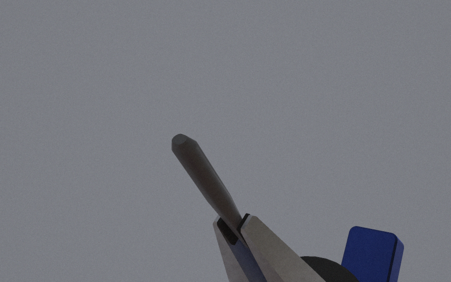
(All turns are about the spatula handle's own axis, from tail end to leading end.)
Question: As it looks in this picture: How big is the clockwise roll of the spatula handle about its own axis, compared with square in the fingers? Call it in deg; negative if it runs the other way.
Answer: +12.3
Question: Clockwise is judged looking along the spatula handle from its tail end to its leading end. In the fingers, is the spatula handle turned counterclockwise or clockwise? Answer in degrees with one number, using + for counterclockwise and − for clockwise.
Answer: +12.3
